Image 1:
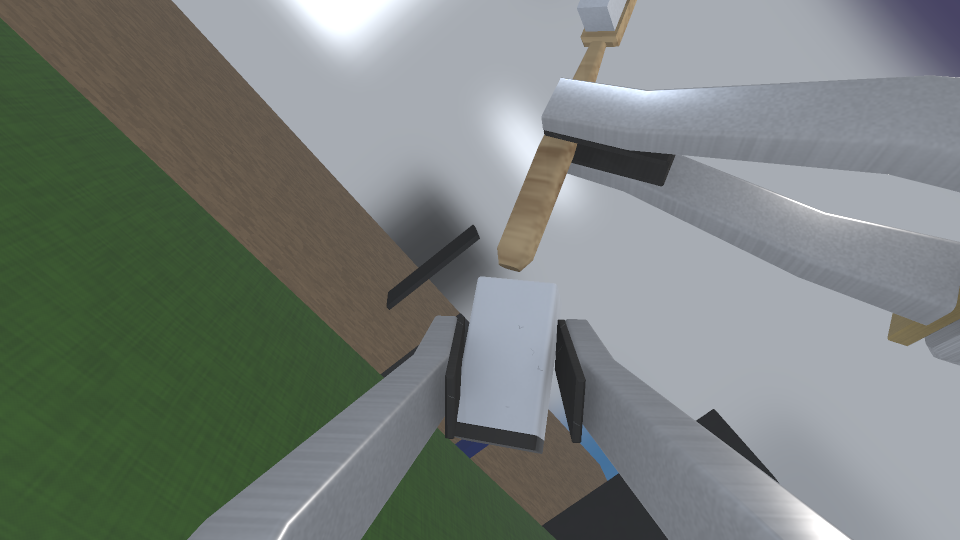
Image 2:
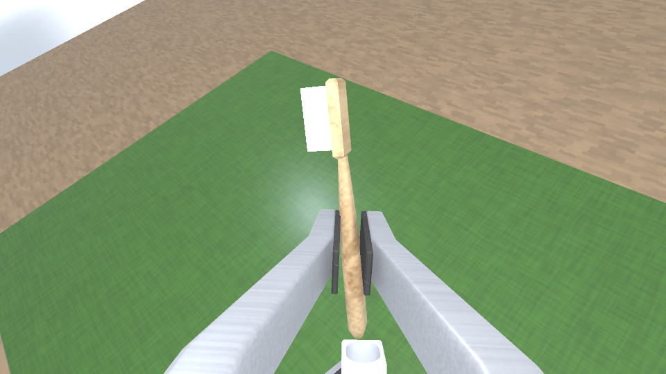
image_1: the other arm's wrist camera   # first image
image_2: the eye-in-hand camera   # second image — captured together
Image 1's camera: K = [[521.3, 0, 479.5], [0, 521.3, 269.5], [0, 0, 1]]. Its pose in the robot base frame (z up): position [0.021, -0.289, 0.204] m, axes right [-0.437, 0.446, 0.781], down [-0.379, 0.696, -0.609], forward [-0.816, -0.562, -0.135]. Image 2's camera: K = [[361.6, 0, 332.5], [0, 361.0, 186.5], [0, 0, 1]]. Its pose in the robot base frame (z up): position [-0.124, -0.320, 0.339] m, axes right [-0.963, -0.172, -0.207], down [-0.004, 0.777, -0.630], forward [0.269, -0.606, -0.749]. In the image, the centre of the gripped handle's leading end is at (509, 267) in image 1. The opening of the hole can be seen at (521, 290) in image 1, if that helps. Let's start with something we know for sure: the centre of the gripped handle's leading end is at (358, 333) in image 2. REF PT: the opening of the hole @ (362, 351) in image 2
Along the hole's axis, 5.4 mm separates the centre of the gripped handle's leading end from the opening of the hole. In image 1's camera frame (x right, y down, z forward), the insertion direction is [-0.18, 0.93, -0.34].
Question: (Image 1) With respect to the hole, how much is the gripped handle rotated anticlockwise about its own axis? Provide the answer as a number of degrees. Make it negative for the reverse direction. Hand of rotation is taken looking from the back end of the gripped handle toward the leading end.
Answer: -14
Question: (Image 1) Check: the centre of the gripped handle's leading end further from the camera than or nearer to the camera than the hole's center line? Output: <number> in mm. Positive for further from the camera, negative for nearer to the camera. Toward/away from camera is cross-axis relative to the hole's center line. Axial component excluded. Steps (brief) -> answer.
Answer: Image 1: leading end at (509, 267), hole at (521, 290)
Image 2: leading end at (358, 333), hole at (362, 351)
Let g be the gap along the axis, d the offset away from image 1's camera, and s the offset to the right in image 1
s ≈ -4.1 mm
In image 1 it looks 5.4 mm out along the axis: 0.95 g - 0.31 d = 5.4
In image 2 it looks -1.6 mm across the axis (right is positive): 0.97 d + 0.25 s = -1.6
Solving: g = 5.5 mm, d = -0.6 mm
=> -0.6
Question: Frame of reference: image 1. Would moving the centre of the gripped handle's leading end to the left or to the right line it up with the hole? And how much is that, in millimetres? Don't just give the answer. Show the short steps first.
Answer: Leading end at (509, 267), hole at (521, 290)
Gap along the axis ≈ 5.4 mm
Pushed straight in, it lands at (506, 286)
Its miss has a component of 15.5 px to the left
Scale that way ≈ 3.82 px/mm
Offset = 15.5 / 3.82 = 4.1 mm
=> 4.1 mm right
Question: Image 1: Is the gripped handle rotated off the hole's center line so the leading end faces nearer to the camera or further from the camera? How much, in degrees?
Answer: 8 degrees further
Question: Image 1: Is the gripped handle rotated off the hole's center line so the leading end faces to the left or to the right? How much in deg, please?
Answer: 12 degrees left
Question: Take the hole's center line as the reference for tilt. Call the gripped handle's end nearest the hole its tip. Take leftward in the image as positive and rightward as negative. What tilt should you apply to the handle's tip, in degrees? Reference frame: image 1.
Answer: -12°
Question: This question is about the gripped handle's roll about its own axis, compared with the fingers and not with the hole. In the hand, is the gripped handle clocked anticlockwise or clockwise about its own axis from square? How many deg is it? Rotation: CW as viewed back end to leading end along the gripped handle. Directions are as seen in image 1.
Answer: 14 degrees clockwise
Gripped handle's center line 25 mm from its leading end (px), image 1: (542, 185)
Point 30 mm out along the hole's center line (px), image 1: (537, 190)
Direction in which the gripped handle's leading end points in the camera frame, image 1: [-0.37, 0.91, -0.19]
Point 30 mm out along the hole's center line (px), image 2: (362, 274)
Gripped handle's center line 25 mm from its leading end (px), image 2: (353, 277)
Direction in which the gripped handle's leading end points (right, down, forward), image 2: [0.10, 0.96, 0.26]
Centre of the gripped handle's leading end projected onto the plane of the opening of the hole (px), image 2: (358, 346)
